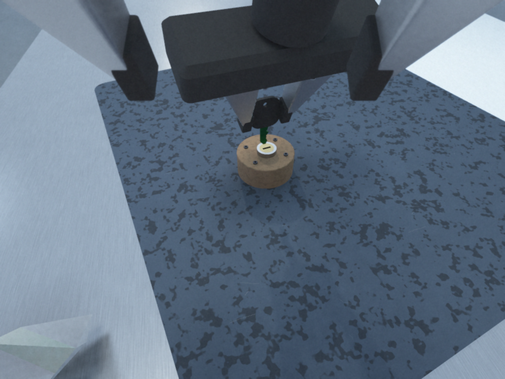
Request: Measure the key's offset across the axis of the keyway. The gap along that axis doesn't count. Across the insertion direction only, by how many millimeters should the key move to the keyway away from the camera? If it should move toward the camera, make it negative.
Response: +3.8 mm
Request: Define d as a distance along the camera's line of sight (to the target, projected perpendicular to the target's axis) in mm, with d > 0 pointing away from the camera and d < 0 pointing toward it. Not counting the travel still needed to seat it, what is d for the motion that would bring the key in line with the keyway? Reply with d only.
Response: 3.8
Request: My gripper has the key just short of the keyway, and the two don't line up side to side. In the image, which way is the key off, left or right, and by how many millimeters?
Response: Left, 2.5 mm
